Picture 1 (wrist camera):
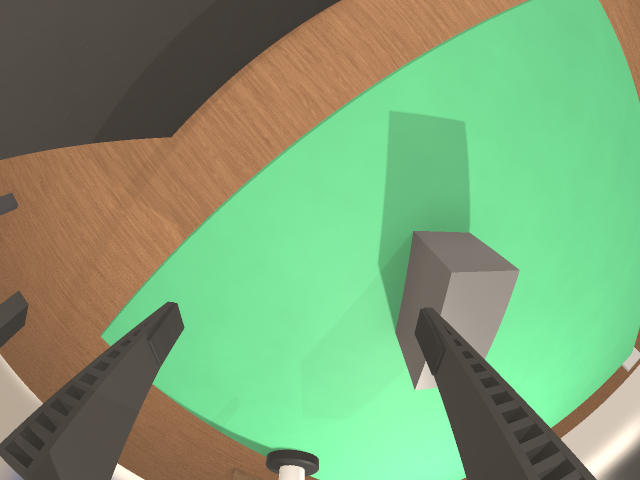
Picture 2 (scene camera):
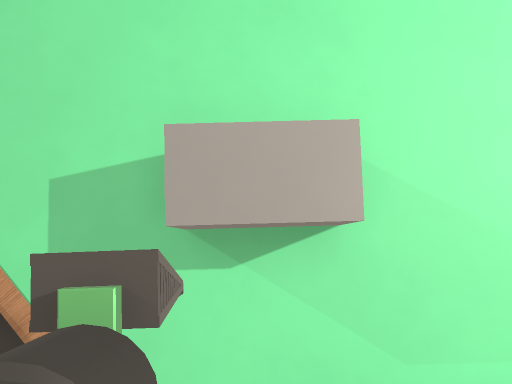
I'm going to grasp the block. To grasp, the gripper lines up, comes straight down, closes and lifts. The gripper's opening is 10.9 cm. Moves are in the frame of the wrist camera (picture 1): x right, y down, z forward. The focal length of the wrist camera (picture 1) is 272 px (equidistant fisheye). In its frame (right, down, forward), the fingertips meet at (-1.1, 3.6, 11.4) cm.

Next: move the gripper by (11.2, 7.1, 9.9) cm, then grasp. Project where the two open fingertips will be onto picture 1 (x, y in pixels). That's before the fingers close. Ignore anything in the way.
(374, 364) and (482, 352)

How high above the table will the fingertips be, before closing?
4.0 cm

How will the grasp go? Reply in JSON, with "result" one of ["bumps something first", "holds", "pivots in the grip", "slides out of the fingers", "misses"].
{"result": "holds"}
